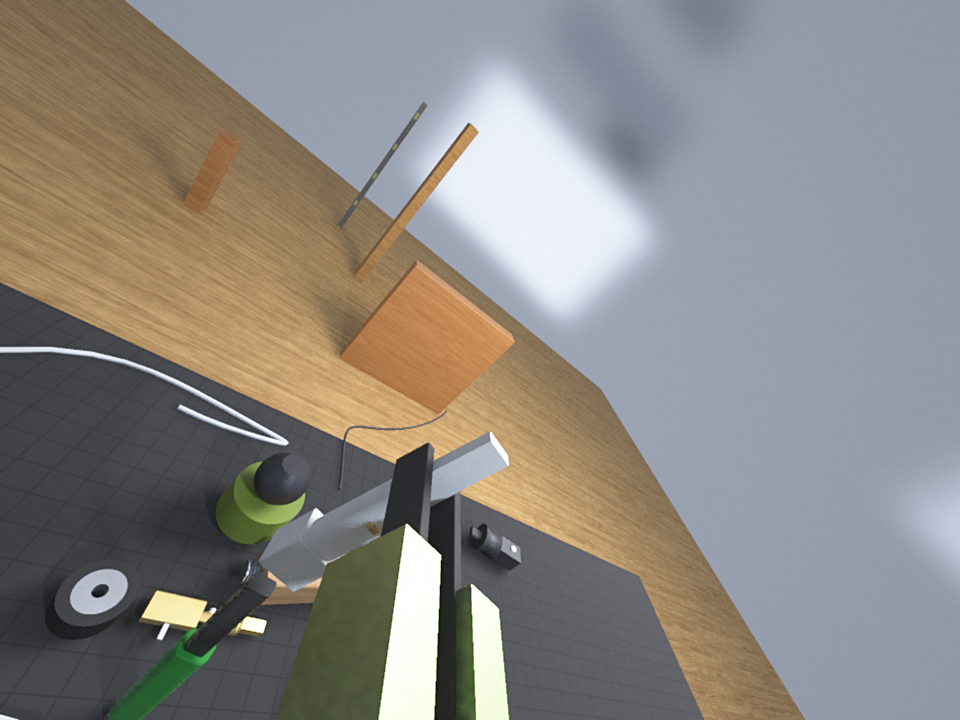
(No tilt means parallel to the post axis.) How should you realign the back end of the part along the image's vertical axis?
Tilt it up

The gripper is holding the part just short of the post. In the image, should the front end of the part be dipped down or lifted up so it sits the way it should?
down

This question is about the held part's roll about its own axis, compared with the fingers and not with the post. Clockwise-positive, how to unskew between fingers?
-5°

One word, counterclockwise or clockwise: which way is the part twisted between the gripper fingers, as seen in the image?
clockwise

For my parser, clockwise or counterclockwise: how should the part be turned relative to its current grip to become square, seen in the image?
counterclockwise

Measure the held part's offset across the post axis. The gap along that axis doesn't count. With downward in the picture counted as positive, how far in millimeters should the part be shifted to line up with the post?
+0.9 mm

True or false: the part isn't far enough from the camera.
False

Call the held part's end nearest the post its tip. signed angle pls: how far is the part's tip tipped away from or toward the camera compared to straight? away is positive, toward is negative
-10°

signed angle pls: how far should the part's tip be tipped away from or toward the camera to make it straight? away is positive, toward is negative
+10°

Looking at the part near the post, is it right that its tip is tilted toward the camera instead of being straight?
Yes
